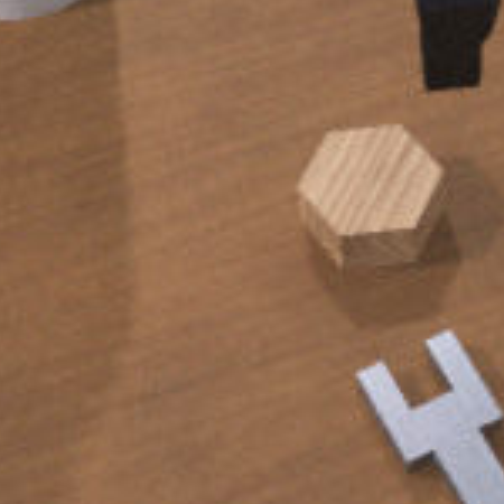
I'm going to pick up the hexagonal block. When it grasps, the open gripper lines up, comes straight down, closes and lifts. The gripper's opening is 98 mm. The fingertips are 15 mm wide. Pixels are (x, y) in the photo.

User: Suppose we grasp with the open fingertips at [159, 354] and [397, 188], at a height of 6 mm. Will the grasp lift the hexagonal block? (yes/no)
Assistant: no
